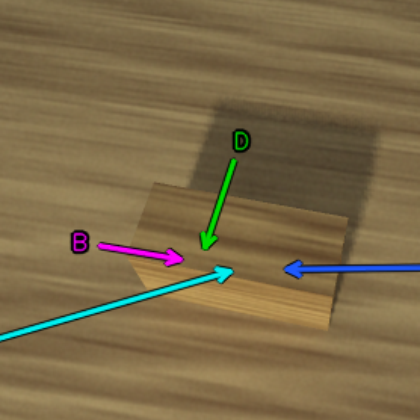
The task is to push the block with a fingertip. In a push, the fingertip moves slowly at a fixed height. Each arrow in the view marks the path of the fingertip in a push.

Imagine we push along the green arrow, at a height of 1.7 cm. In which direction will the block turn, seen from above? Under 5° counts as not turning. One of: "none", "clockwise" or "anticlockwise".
anticlockwise

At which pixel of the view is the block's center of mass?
[243, 258]

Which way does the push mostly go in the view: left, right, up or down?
down

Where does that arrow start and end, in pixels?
From [233, 161] to [205, 247]
